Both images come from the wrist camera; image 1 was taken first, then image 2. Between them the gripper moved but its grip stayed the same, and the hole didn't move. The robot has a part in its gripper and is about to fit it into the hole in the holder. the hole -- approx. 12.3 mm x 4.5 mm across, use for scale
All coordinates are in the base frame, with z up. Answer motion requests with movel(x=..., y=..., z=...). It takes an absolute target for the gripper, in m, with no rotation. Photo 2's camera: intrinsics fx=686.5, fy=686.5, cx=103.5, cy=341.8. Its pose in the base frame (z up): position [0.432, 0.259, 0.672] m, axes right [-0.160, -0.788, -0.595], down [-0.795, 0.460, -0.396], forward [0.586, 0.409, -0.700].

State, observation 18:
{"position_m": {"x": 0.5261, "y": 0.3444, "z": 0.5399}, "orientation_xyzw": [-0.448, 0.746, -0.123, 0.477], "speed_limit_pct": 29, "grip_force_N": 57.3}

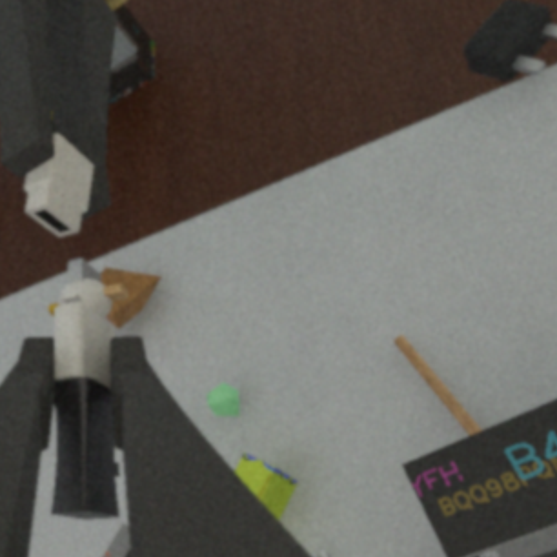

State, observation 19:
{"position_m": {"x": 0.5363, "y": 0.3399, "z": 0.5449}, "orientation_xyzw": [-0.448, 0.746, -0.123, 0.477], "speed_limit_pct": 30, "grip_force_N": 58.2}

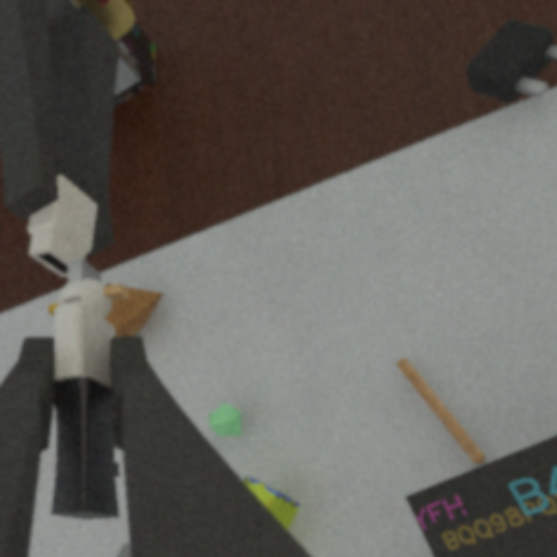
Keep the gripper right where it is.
movel(x=0.5363, y=0.3399, z=0.5449)
